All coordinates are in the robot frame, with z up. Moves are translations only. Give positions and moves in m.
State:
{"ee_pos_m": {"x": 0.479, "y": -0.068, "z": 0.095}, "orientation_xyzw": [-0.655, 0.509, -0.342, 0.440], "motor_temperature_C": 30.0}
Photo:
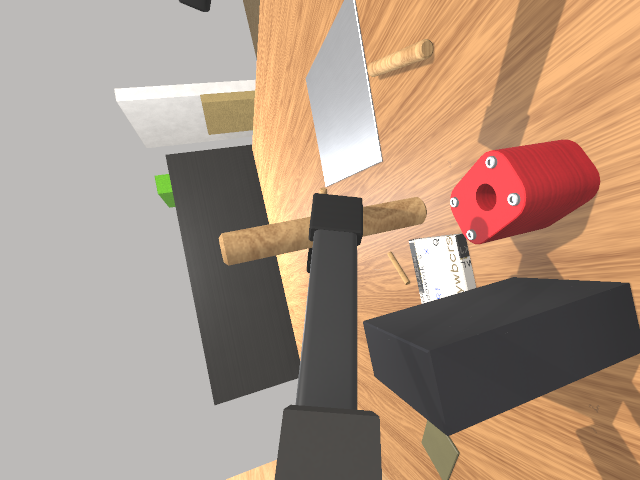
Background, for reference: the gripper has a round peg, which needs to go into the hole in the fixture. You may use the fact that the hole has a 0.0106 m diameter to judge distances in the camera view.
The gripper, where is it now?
{"x": 0.479, "y": -0.068, "z": 0.095}
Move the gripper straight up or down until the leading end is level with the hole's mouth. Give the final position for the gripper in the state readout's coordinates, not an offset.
{"x": 0.479, "y": -0.068, "z": 0.066}
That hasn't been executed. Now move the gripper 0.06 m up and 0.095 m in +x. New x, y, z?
{"x": 0.574, "y": -0.068, "z": 0.155}
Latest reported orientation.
[-0.655, 0.509, -0.342, 0.440]
